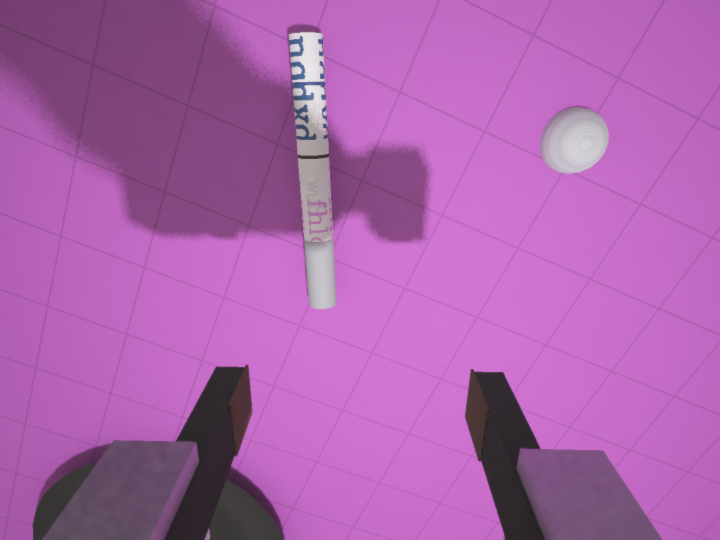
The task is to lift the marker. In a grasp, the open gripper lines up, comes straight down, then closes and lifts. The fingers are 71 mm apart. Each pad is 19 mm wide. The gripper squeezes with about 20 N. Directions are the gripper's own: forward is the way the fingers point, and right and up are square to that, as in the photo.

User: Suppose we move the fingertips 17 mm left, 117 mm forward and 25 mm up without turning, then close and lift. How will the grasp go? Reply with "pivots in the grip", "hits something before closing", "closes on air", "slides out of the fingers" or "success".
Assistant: success

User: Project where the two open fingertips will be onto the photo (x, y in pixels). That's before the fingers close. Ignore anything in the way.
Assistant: [266, 220] and [395, 222]

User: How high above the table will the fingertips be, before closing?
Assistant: 6 mm

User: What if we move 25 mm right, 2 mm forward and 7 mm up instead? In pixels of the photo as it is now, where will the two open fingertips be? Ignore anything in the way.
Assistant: [328, 367] and [546, 372]

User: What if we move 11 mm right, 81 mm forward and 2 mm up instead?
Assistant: [312, 285] and [456, 287]

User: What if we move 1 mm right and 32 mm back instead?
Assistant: [225, 463] and [497, 469]

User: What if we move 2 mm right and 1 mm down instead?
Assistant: [257, 390] and [473, 394]
